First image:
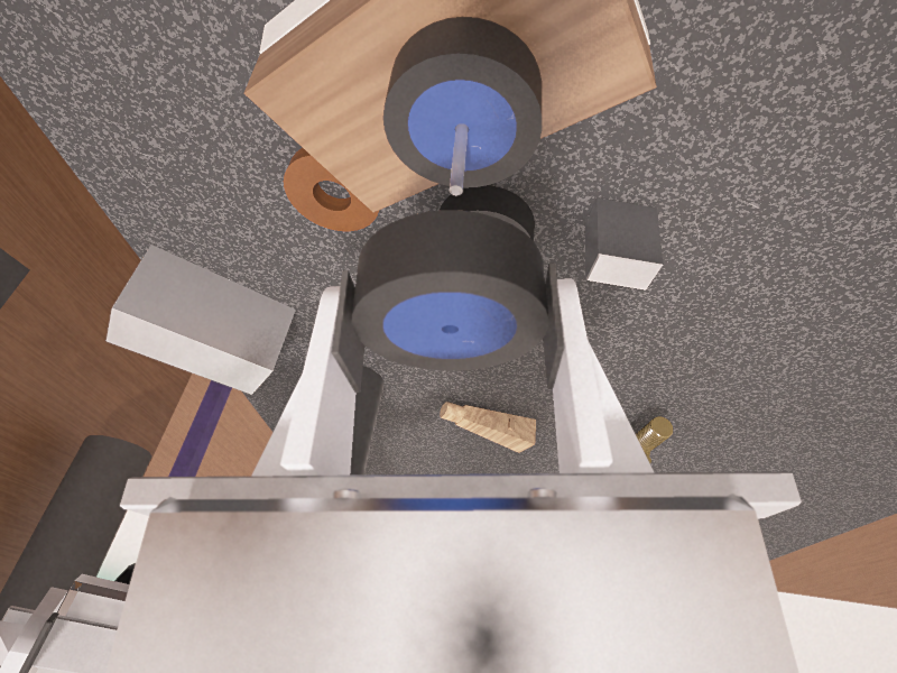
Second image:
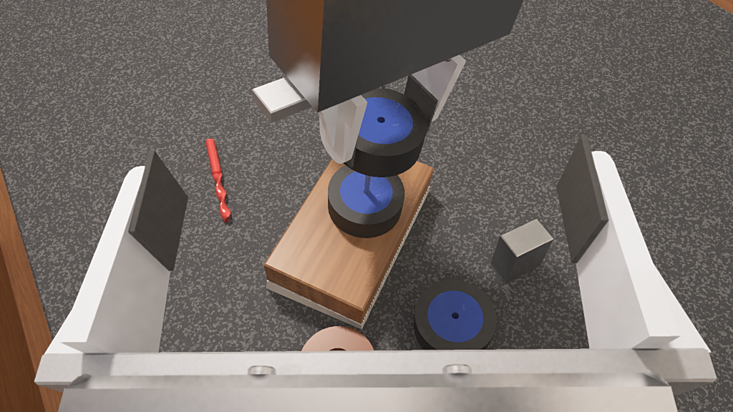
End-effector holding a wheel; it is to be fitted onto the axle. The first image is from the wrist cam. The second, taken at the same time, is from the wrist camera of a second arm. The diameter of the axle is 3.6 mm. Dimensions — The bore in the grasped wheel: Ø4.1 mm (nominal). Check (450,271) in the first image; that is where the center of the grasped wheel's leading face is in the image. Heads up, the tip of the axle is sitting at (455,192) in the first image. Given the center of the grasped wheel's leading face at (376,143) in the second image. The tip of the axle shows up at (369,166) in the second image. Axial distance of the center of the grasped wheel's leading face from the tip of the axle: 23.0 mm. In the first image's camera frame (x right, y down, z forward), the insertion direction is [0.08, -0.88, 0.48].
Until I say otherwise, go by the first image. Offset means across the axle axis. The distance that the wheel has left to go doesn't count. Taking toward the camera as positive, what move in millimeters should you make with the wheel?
3.4 mm

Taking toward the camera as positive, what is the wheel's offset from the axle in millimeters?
-3.4 mm

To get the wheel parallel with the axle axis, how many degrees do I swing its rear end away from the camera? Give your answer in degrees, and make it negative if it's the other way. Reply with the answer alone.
1
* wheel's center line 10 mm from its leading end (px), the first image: (450,305)
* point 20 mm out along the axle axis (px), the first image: (449,253)
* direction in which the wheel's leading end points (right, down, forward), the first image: [0.01, -0.88, 0.48]
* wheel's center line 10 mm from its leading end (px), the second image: (379,129)
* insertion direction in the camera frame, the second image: [-0.06, 0.53, 0.85]
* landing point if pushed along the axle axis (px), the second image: (373,170)
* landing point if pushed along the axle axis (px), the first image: (457,202)
